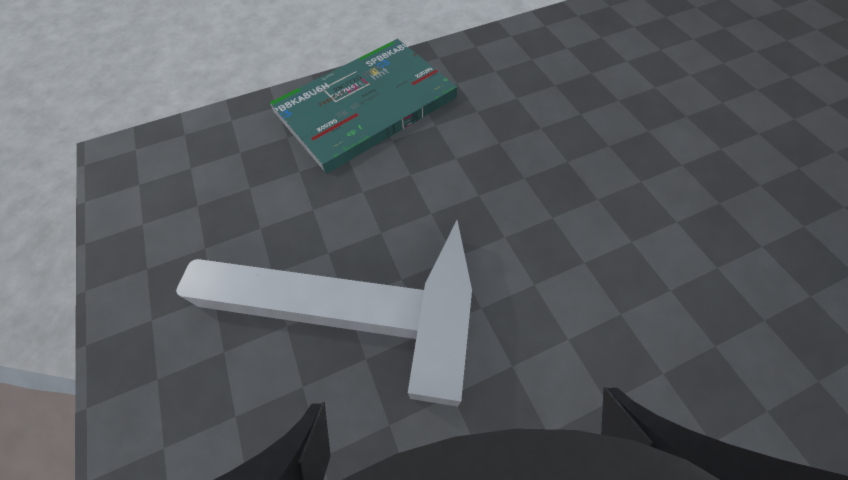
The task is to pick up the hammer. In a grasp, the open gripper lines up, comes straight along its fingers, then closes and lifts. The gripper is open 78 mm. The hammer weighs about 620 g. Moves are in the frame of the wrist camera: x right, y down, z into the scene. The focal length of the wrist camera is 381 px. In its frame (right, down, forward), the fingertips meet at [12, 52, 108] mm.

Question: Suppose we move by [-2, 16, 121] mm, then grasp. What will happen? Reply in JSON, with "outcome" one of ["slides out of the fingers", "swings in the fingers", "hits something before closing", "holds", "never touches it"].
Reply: {"outcome": "holds"}

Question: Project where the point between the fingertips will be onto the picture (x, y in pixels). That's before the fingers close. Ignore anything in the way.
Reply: [440, 351]

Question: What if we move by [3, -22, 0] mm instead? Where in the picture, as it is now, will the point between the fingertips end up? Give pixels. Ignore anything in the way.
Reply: [476, 343]

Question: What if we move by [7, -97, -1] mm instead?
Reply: [491, 80]
